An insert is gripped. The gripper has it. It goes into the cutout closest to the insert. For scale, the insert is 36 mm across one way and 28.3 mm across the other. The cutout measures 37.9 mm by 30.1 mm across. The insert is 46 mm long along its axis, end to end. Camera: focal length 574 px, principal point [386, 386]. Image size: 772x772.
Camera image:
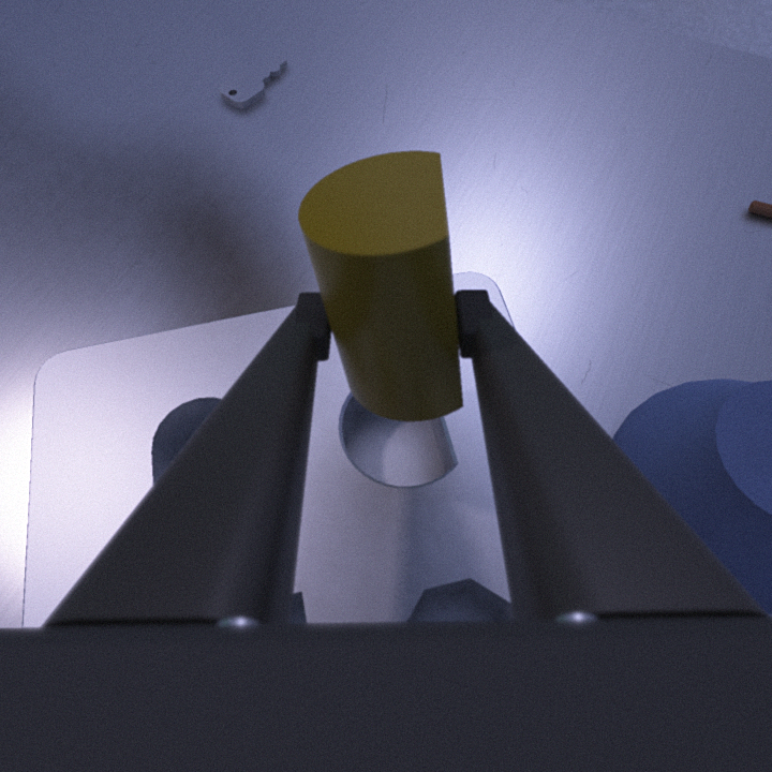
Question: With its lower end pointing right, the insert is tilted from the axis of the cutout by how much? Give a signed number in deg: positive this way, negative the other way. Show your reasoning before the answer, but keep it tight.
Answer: Lower end at [417, 364]
30 mm back along its center line: [401, 267]
If it were straight, that would be at [423, 293]
The difference has a component of 23.3 px left
At about 4.83 px/mm, that's 23.3 / 4.83 = 4.8 mm
Its tail end leans asin(4.8 / 30) = 9° that way, so its lower end points right
=> 9

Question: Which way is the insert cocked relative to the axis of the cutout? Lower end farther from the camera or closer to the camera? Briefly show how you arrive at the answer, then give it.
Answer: If it were straight, the insert would be seen about 29° from end-on
It's seen about 44° from end-on
Its tail end leans 44 - 29 = 15° farther from the camera, so its lower end points closer to the camera
=> closer

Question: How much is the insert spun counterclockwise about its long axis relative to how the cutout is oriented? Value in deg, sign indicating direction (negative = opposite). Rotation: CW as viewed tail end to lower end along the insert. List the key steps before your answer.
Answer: Across its lower end, its midline runs from [361, 370] to [474, 359]
Matched to the cutout, that would run from [362, 378] to [471, 350]
So it's rolled about 12° clockwise
=> -12

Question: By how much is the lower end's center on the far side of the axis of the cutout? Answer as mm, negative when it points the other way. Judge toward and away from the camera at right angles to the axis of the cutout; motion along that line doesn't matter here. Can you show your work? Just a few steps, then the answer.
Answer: Lower end at [417, 364], cutout at [404, 424]
Gap along the axis ≈ 33.5 mm
Pushed straight in, it lands at [413, 418]
Its miss has a component of 6.3 px farther from the camera
Scale that way ≈ 3.06 px/mm
Offset = 6.3 / 3.06 = 2.1 mm
=> 2.1
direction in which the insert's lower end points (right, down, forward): [0.15, 0.66, 0.74]
